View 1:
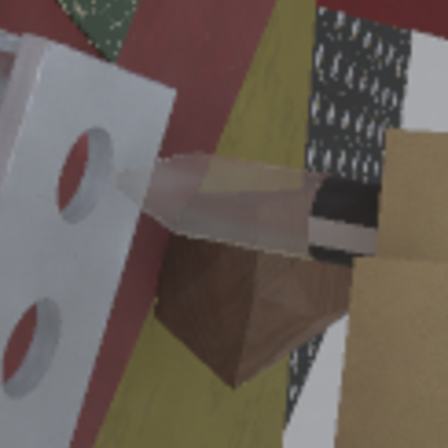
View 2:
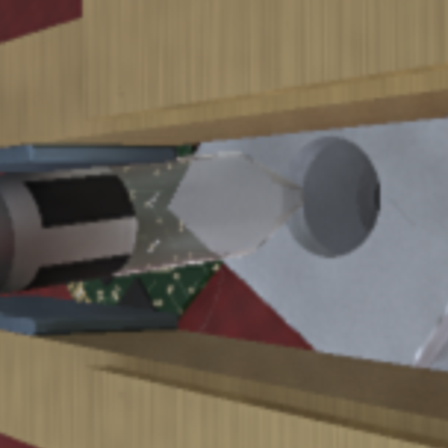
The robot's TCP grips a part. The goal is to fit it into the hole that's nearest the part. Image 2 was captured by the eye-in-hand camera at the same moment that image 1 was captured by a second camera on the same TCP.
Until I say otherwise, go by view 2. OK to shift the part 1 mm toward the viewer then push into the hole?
No. Tilt the part's back end 5° toward the top of the picture, pivoting on its leading end. Then make that move, and guide it straight in.
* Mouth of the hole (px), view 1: (85, 174)
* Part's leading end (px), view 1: (120, 180)
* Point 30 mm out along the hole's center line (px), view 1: (255, 223)
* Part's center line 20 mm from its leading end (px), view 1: (234, 201)
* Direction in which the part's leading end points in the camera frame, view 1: [-0.94, -0.12, 0.31]
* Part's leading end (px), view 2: (295, 196)
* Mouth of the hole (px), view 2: (329, 197)
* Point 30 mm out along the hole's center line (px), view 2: (173, 196)
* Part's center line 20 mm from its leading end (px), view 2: (187, 210)
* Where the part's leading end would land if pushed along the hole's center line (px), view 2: (321, 196)
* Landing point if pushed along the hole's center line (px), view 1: (90, 171)
